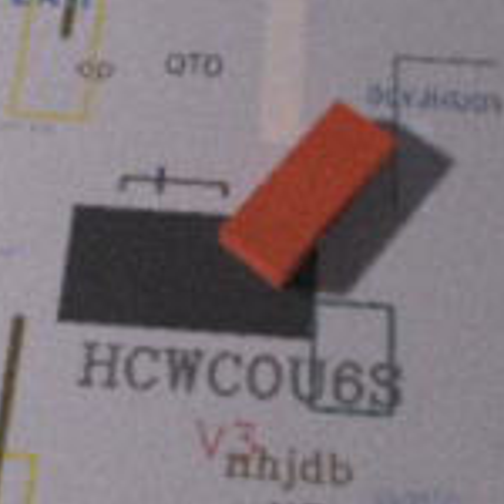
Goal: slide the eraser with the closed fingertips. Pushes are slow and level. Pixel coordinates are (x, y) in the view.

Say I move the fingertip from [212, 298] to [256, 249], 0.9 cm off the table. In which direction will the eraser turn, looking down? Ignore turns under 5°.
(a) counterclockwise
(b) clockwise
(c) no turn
c
